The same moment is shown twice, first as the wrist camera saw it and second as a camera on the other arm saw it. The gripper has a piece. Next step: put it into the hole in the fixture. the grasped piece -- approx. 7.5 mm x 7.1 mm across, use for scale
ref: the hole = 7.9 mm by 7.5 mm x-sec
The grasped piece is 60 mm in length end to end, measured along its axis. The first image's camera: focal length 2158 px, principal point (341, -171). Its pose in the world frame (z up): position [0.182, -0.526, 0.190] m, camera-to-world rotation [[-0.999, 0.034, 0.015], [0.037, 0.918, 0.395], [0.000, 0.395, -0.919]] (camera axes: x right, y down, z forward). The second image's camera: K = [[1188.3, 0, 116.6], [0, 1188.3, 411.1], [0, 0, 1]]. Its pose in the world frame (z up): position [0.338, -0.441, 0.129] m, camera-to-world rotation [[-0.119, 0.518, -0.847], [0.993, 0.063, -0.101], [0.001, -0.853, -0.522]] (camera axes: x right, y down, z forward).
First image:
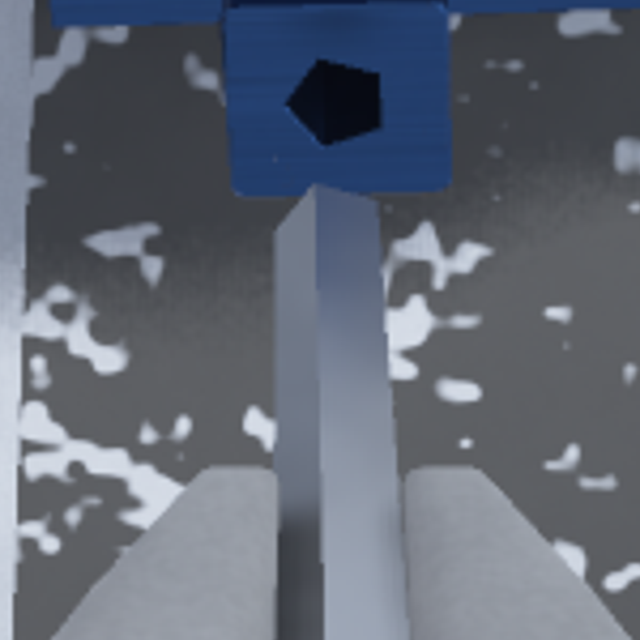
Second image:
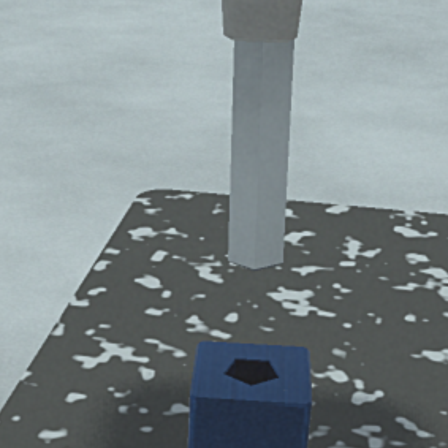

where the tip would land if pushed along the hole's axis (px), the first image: (332, 98)

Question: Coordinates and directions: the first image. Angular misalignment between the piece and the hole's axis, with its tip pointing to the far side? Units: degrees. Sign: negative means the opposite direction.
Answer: 1.5

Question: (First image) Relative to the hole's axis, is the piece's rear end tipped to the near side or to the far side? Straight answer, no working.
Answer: near side
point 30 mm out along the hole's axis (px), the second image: (265, 175)
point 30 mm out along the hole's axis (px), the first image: (337, 339)

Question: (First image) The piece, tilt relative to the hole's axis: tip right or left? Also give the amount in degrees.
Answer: left, 1.4°
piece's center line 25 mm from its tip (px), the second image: (263, 80)
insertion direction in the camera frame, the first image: [0.00, -0.40, 0.92]

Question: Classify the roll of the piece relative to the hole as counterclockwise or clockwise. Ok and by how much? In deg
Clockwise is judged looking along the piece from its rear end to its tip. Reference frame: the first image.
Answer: clockwise, 2.1°
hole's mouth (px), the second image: (252, 370)
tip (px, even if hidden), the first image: (331, 225)
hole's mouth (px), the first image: (337, 104)
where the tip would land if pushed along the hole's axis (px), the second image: (248, 372)
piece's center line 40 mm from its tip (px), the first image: (346, 629)

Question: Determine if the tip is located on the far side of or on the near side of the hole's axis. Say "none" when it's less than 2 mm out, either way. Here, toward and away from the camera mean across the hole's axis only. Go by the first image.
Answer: none
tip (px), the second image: (255, 261)

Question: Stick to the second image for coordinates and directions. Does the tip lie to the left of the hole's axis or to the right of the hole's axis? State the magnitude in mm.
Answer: left, 0.5 mm
